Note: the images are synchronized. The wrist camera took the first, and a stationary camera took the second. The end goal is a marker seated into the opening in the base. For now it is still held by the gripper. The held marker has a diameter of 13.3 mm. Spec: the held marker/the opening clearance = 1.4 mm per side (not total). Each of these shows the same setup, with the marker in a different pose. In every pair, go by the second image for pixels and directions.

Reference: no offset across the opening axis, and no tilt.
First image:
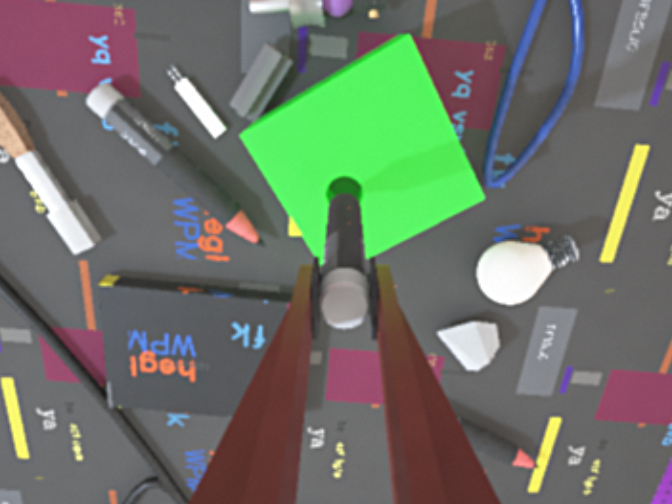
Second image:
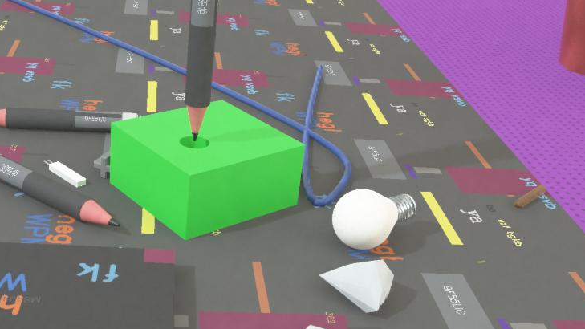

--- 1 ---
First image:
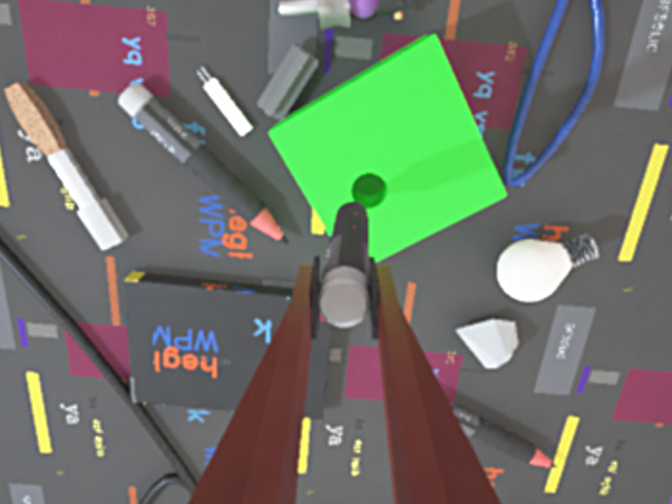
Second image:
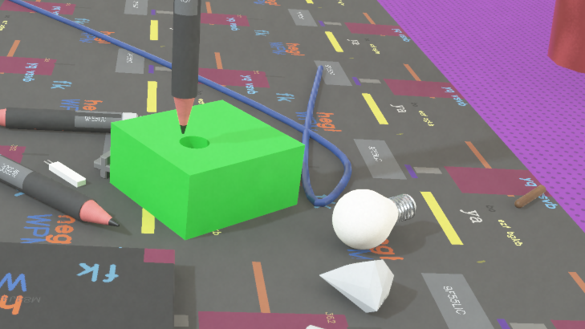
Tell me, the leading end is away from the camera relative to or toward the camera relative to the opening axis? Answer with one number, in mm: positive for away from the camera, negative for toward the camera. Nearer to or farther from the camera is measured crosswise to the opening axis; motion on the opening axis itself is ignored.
-5
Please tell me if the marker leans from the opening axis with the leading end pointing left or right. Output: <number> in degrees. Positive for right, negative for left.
2
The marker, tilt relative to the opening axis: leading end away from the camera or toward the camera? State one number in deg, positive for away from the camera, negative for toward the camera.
-2
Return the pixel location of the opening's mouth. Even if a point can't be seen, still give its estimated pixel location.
[194, 142]
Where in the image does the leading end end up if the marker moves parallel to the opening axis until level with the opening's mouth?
[182, 145]

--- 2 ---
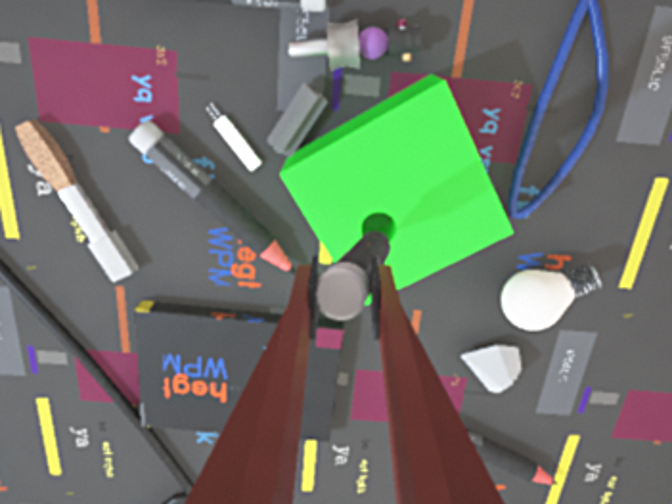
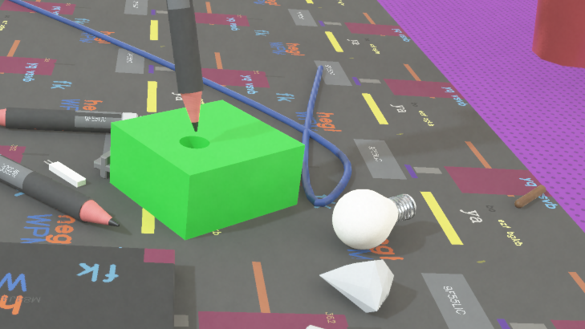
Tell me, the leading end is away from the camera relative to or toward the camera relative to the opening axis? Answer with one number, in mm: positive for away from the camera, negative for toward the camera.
-3
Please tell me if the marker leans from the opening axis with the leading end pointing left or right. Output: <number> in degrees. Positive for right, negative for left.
11
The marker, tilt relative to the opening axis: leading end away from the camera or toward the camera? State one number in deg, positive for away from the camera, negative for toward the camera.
-11
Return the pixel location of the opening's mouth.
[194, 142]
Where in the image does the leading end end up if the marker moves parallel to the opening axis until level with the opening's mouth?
[195, 144]
